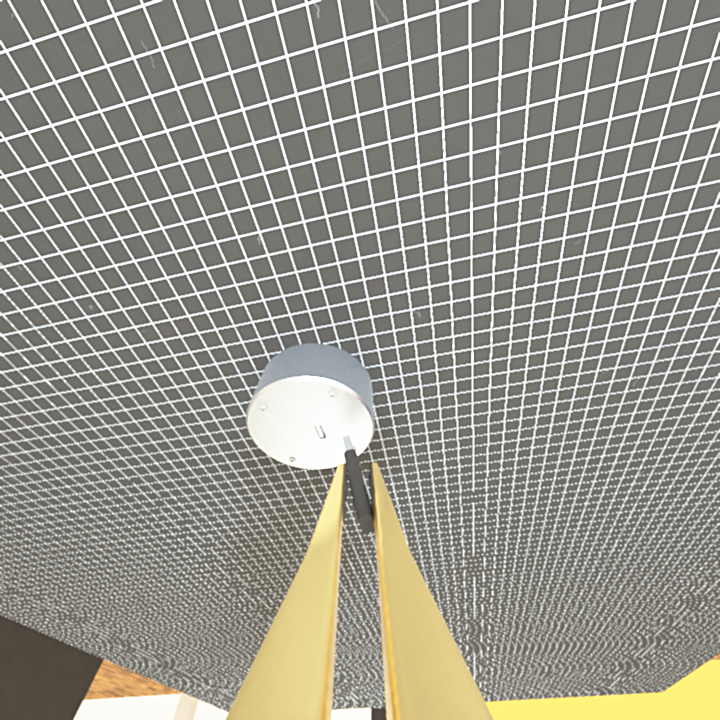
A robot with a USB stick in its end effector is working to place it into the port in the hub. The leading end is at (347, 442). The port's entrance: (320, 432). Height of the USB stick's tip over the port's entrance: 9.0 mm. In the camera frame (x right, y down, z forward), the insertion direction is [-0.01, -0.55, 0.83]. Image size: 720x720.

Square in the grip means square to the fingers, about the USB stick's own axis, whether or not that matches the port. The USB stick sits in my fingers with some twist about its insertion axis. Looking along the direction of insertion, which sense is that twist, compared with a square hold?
Counterclockwise
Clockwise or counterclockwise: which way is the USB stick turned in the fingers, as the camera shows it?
counterclockwise
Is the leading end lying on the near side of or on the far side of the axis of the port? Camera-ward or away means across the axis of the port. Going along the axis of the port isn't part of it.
near side
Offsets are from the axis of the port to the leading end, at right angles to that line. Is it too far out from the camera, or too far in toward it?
Too far in toward the camera, 3 mm.
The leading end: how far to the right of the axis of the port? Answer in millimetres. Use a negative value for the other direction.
17
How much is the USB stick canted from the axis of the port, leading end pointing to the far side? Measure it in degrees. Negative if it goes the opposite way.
5
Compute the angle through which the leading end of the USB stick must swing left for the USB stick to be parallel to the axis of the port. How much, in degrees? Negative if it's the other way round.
-11
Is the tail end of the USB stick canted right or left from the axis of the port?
right
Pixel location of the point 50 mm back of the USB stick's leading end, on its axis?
(366, 523)
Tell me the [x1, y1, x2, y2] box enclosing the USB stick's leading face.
[341, 434, 353, 450]
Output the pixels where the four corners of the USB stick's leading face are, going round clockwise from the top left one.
(341, 436), (349, 434), (353, 448), (346, 450)
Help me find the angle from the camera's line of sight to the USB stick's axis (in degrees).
46 deg
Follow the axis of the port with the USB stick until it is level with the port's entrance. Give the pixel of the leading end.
(348, 430)
